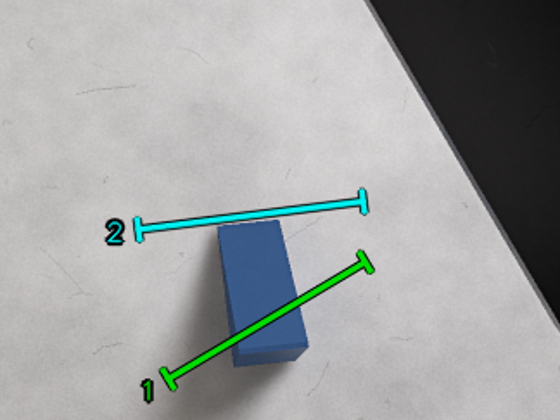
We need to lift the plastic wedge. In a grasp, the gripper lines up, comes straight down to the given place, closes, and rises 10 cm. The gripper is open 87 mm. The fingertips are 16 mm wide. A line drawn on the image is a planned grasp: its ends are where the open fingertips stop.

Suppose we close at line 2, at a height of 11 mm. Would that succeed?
No
